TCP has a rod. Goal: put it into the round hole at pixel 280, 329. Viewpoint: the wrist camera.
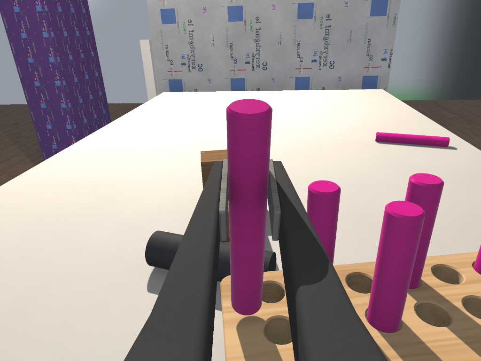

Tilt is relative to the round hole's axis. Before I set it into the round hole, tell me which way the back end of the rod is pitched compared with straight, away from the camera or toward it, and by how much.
Toward the camera by 9°
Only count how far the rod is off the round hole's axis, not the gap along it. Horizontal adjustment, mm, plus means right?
13.4 mm
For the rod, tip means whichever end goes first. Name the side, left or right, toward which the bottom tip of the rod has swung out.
left
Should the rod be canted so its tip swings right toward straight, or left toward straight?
Right
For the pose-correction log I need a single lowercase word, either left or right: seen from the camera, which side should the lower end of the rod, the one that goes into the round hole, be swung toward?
right
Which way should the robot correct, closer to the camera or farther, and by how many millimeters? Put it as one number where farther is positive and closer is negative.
-8.1 mm
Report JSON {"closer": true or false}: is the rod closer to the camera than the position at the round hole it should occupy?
{"closer": false}
